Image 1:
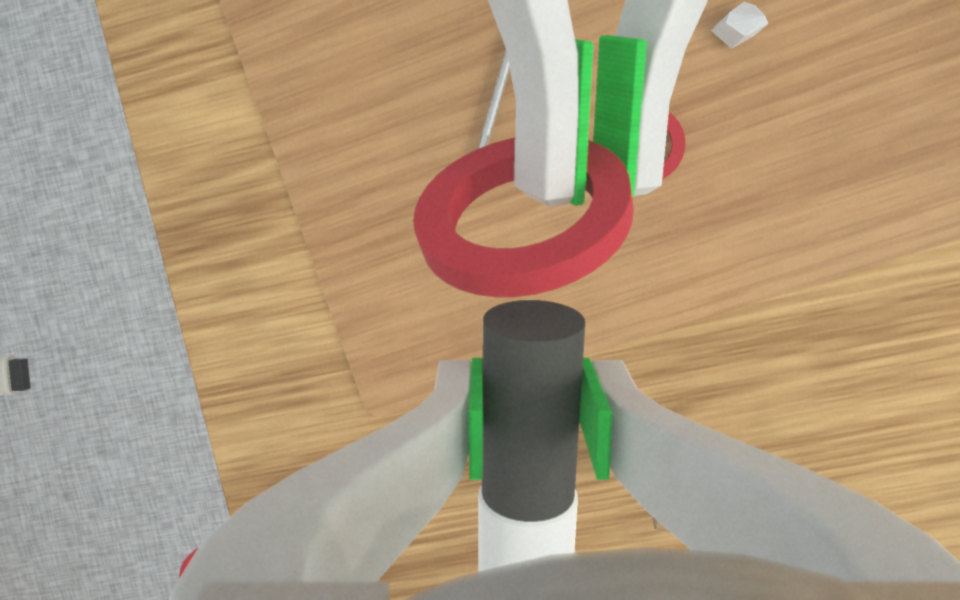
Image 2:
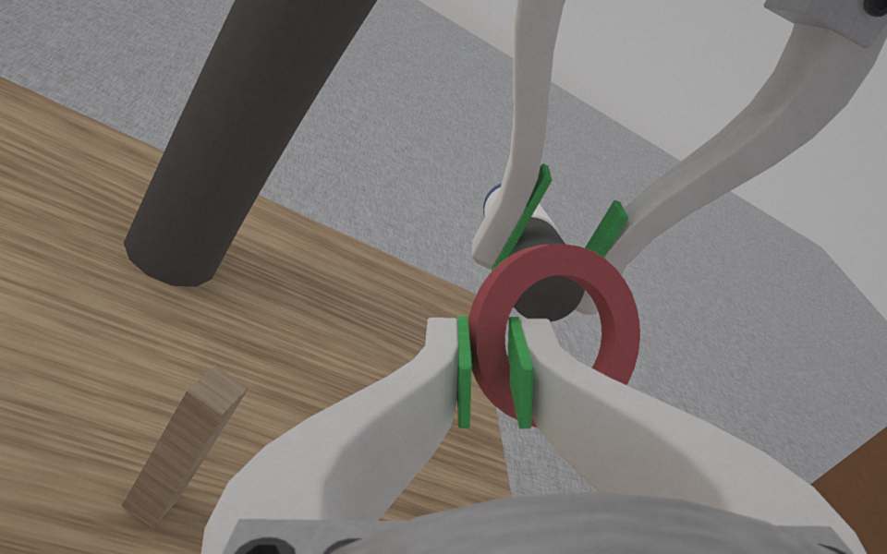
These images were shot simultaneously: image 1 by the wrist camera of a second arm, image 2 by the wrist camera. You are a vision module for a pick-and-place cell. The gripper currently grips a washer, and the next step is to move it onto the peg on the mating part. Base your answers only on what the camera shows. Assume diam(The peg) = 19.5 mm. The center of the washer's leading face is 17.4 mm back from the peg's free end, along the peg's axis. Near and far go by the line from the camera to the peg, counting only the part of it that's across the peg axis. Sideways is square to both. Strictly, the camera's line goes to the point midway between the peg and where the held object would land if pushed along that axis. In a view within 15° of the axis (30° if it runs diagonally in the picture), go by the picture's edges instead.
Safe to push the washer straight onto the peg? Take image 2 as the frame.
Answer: Not yet. Tilt the washer's rear end 25° to the left and 4° further from the camera, pivoting on its leading end. Move the washer 4 mm to the right and 6 mm nearer to the camera. Then slide it straight on.

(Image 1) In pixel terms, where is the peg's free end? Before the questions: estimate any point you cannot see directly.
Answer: (534, 319)

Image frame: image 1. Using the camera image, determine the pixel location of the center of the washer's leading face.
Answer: (525, 221)

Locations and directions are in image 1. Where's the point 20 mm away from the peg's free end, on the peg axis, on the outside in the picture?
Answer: (537, 218)

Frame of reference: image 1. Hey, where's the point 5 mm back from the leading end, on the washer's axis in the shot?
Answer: (520, 201)

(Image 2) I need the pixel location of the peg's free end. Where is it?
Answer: (545, 285)

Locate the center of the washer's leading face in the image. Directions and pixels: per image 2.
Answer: (549, 334)

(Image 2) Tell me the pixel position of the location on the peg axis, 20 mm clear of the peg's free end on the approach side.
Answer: (557, 309)

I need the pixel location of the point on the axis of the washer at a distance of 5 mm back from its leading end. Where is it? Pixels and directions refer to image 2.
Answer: (560, 336)

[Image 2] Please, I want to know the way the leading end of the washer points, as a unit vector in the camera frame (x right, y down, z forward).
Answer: [-0.36, -0.01, 0.93]

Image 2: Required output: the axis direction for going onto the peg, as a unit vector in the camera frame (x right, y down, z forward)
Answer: [0.00, -0.26, 0.97]

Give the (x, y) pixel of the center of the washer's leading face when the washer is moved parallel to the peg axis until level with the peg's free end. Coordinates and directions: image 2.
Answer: (540, 311)

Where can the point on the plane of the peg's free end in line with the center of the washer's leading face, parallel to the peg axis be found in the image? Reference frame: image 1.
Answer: (522, 305)

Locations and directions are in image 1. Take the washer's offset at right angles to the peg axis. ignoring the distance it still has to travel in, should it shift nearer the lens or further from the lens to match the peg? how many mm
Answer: nearer the lens, 6 mm

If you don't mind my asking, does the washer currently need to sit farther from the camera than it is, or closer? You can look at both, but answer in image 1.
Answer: closer

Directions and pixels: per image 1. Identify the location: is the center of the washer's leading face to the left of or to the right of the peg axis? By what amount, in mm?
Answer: Left, 2 mm
